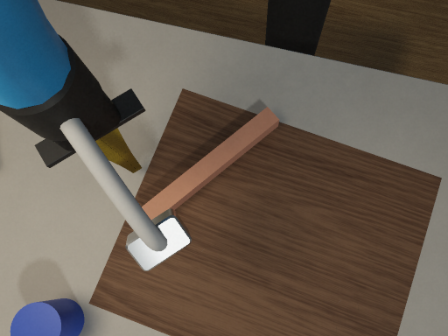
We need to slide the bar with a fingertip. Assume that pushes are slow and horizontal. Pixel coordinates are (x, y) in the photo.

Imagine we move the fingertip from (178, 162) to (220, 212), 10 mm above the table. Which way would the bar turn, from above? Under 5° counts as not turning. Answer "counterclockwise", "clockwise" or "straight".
counterclockwise
